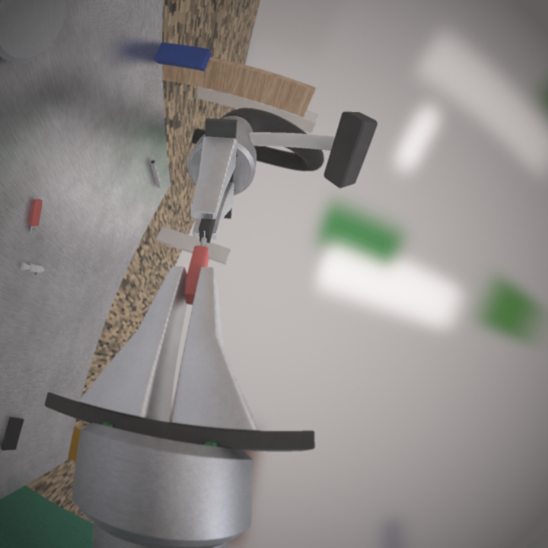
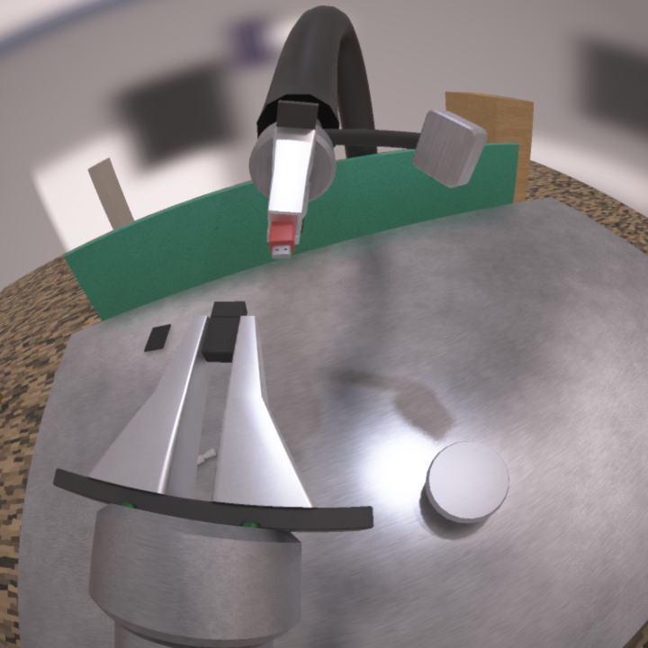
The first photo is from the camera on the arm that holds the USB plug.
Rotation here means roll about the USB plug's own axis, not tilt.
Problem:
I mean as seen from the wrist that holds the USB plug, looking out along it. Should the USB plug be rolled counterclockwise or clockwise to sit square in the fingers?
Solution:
Counterclockwise

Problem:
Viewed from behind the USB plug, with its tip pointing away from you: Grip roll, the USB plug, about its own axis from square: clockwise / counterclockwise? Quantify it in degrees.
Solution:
Clockwise, 8°

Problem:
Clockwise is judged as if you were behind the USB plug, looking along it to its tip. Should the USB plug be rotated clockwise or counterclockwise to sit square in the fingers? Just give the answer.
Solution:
Counterclockwise
